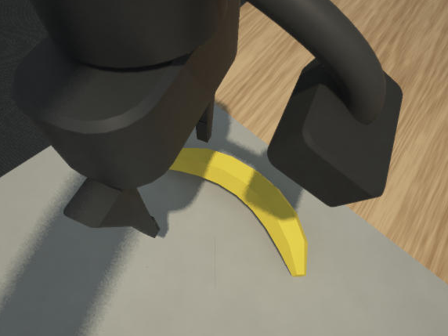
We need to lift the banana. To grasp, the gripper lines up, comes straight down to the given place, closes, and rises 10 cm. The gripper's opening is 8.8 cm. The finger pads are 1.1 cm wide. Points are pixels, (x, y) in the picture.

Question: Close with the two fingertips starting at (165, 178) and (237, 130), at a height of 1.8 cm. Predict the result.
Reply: It slips out of the fingers as they lift.
